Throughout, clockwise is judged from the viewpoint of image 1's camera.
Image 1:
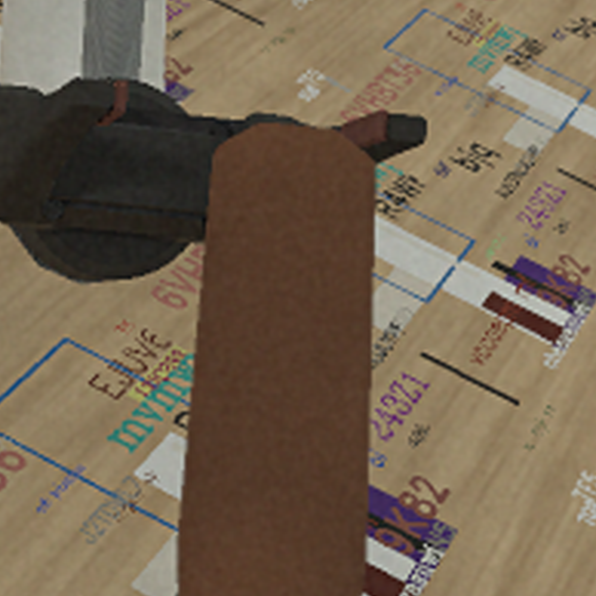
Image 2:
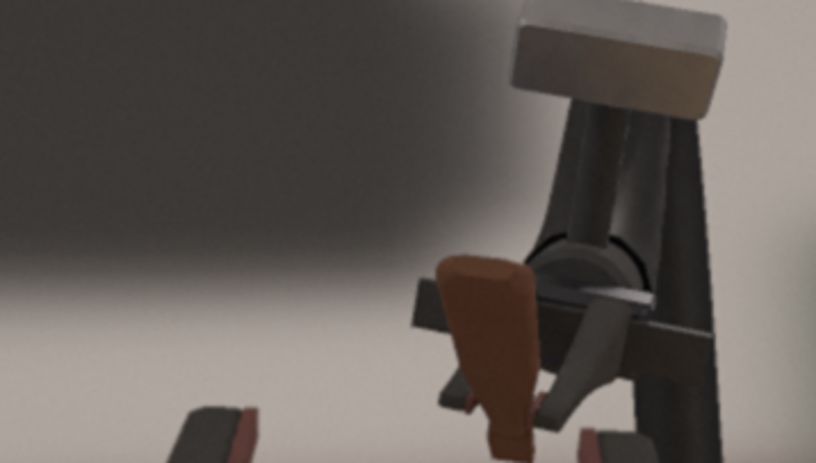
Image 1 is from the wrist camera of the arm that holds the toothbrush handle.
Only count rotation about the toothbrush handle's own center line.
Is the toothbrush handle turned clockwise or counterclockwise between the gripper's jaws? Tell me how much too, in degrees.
Clockwise, 4.6°

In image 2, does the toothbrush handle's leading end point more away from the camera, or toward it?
Toward
